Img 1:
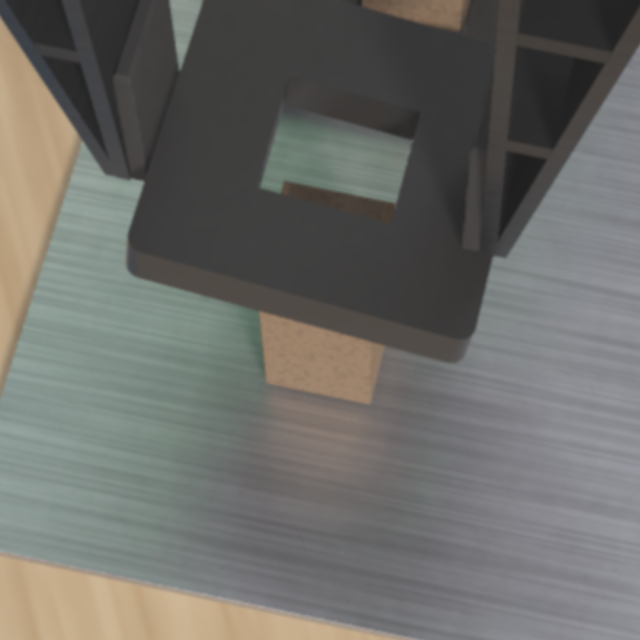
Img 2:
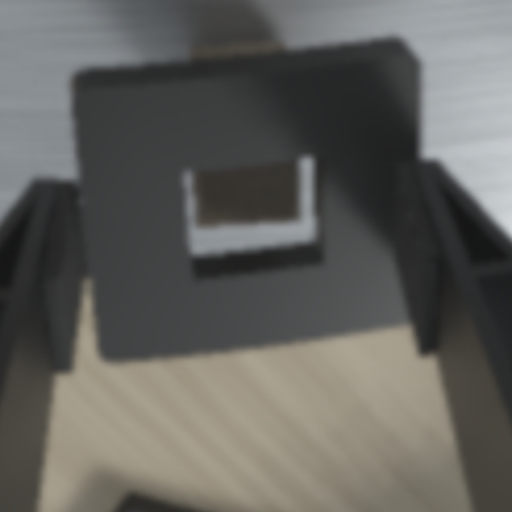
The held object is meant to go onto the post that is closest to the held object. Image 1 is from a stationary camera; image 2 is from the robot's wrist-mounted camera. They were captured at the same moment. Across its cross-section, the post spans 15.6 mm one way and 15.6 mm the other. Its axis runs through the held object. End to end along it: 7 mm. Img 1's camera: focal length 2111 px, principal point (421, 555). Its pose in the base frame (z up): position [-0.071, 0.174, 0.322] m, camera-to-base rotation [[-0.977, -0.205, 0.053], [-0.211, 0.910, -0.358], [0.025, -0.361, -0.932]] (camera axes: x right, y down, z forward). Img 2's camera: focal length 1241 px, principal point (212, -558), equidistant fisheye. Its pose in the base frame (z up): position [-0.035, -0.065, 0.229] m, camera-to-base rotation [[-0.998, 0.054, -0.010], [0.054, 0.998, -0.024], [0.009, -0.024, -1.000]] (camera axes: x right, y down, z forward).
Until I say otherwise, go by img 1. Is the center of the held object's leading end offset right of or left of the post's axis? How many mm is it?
right, 1 mm
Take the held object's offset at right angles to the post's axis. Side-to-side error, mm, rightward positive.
1 mm
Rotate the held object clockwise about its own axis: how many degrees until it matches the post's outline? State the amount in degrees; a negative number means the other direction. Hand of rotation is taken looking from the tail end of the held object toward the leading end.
0
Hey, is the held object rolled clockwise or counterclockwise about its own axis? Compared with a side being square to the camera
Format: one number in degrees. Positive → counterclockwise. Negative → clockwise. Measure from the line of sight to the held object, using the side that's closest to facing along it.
-2
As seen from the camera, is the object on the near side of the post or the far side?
far
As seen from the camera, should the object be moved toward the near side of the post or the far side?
near
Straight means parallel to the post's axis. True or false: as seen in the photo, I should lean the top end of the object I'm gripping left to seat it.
True
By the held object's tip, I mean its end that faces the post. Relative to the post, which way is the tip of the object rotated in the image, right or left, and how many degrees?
Left, 8 degrees
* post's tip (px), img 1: (326, 236)
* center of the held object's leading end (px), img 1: (333, 177)
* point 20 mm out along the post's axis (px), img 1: (324, 155)
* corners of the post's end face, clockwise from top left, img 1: (290, 185), (385, 204), (363, 288), (267, 268)
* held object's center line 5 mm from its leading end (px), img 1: (338, 156)
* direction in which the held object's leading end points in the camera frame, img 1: [-0.16, 0.37, 0.91]
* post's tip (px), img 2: (246, 188)
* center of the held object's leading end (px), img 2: (248, 196)
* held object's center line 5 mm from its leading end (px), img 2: (254, 214)
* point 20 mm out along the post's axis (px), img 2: (252, 268)
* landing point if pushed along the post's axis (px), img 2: (246, 165)
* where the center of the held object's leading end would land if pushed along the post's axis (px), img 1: (334, 210)
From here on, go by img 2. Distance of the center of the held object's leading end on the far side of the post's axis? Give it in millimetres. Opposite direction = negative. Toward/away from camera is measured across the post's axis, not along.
-4
